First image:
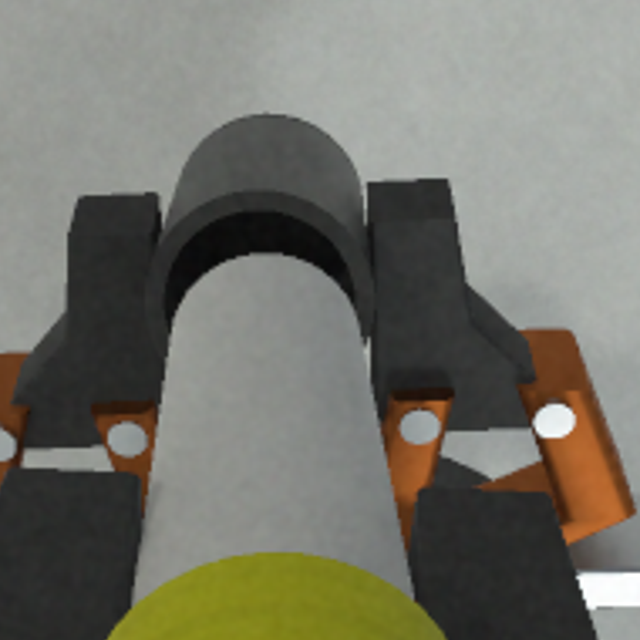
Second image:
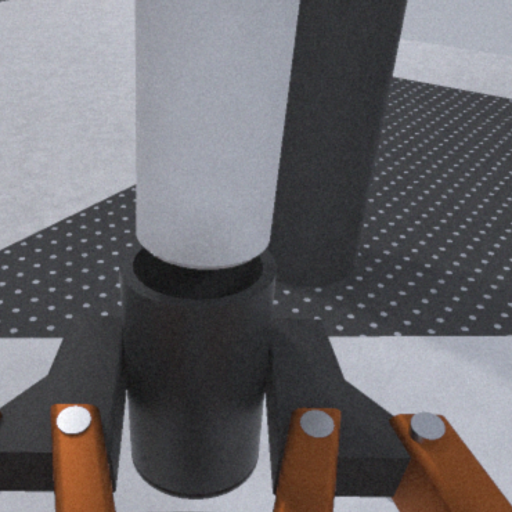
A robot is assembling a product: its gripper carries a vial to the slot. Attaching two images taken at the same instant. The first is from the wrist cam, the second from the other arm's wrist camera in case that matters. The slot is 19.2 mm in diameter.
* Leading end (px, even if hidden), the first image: [265, 343]
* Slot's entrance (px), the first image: [259, 304]
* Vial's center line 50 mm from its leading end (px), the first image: [271, 568]
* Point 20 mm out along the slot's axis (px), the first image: [252, 372]
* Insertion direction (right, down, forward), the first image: [0.02, -0.43, 0.90]
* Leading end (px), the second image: [202, 239]
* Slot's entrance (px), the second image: [197, 263]
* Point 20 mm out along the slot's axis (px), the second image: [199, 129]
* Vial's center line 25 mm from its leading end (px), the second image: [213, 48]
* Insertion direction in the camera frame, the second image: [-0.01, 0.81, 0.59]
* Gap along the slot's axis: 5.3 mm
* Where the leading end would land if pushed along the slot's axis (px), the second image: [201, 272]
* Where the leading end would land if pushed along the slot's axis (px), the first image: [267, 326]
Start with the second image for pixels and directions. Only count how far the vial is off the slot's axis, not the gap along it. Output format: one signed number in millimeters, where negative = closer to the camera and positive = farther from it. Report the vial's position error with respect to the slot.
-2.3
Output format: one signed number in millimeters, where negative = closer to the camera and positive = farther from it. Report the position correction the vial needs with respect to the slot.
2.3
